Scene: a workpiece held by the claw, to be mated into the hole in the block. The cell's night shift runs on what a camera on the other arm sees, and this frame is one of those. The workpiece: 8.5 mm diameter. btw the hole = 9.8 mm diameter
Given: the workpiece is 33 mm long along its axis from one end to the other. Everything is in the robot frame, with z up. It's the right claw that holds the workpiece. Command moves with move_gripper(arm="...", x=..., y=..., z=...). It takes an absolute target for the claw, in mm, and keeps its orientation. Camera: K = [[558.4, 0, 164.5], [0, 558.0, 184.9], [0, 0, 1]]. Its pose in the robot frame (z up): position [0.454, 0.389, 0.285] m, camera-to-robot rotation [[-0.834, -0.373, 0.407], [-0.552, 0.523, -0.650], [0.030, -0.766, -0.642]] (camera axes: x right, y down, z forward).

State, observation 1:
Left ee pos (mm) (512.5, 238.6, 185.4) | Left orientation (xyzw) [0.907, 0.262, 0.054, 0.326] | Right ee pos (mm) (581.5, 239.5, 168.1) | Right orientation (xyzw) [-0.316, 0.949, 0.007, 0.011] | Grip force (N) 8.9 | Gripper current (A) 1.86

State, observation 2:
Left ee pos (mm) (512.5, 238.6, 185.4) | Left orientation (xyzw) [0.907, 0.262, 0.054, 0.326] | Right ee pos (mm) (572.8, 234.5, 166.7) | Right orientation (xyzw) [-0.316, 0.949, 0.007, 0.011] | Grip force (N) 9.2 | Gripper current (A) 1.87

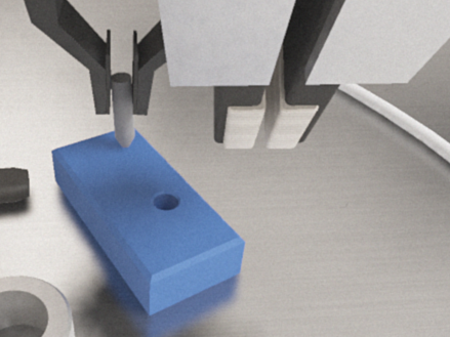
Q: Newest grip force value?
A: 9.2 N

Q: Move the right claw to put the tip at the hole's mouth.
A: move_gripper(arm="right", x=539.6, y=253.1, z=165.3)
